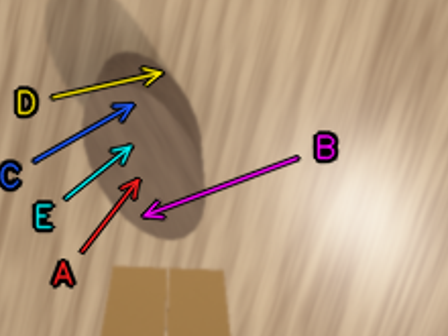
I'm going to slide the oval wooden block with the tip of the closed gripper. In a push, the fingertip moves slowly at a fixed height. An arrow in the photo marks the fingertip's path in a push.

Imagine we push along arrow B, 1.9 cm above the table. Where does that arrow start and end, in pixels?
From [297, 158] to [145, 215]

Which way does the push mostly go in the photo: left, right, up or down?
left

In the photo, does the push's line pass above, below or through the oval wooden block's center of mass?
Below it

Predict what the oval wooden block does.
It slides, and turns clockwise by about 40° (seen from above).
